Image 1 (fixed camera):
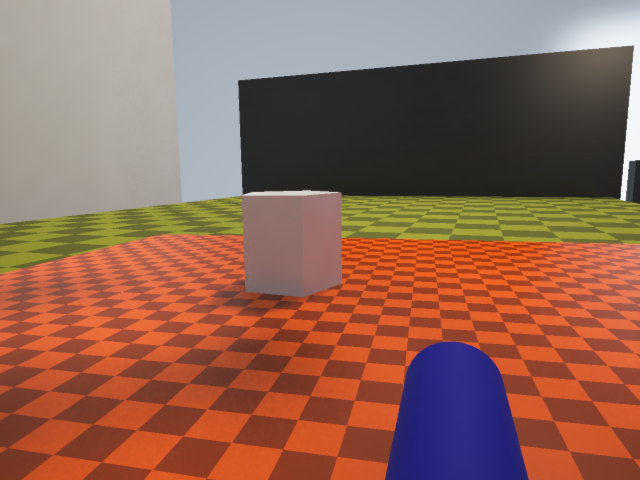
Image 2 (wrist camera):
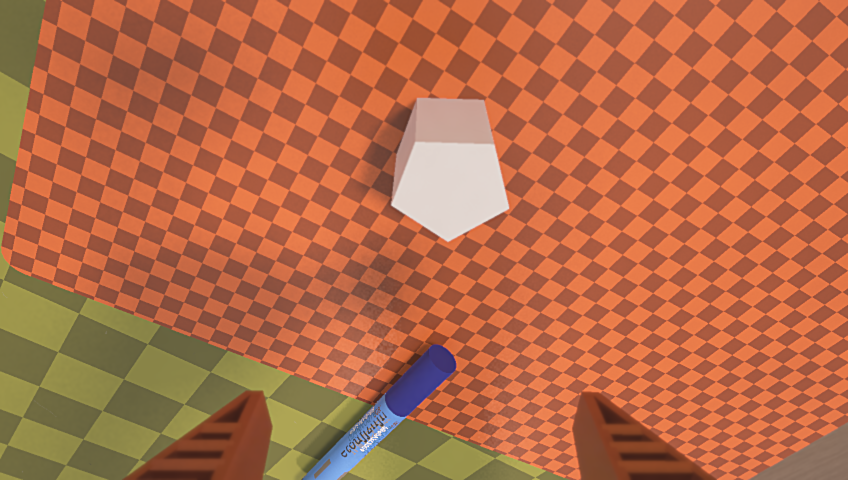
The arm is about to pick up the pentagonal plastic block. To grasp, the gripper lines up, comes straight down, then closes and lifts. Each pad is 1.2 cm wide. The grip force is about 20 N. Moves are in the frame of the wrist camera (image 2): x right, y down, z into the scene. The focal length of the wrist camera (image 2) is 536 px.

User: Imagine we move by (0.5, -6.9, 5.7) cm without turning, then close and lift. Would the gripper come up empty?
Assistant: No
